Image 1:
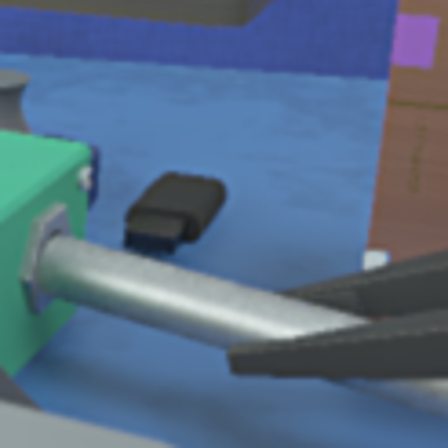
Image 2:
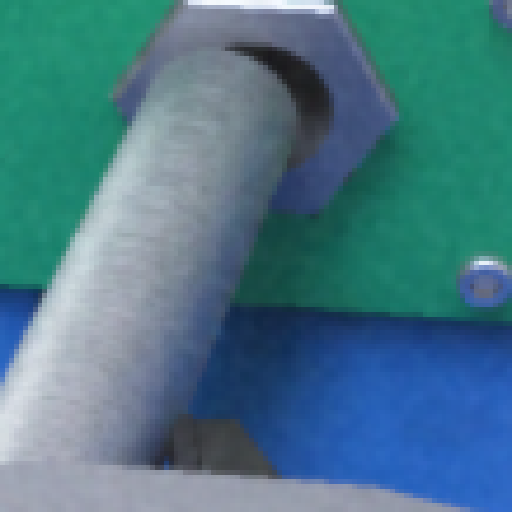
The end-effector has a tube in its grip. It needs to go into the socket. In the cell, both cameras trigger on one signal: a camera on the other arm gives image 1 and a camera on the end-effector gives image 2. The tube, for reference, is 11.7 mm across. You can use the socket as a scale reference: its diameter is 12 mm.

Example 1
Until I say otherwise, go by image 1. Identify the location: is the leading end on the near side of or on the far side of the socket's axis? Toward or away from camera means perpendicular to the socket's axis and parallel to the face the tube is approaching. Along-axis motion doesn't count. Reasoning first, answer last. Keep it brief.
Image 1: leading end at (53, 265), socket at (52, 260)
Image 2: leading end at (222, 115), socket at (253, 110)
Let g be the gap along the axis, d the offset away from image 1's camera, and s the offset downward in image 1
s ≈ 0.9 mm
In image 1 it looks 0.3 mm out along the axis: 0.94 g + 0.34 d = 0.3
In image 2 it looks -2.3 mm across the axis (right is positive): 0.93 d - 0.36 s = -2.3
Solving: g = 1.1 mm, d = -2.1 mm
So: Near side
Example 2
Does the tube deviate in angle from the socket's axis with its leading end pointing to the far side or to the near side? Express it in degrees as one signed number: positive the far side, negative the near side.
+8
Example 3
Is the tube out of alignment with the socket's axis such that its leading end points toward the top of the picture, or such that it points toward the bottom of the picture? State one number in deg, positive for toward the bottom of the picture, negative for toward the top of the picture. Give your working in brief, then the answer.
Leading end at (53, 265)
30 mm back along its center line: (200, 308)
If it were straight, that would be at (210, 296)
The difference has a component of 13.4 px toward the bottom of the picture
At about 5.63 px/mm, that's 13.4 / 5.63 = 2.4 mm
Its back end leans asin(2.4 / 30) = 5° that way, so its leading end points toward the top of the picture
So: -5
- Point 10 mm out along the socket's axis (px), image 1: (103, 270)
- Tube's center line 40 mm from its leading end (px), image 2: (76, 438)
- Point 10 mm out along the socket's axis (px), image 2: (245, 181)
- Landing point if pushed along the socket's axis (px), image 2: (223, 108)
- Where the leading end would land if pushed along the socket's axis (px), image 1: (48, 264)
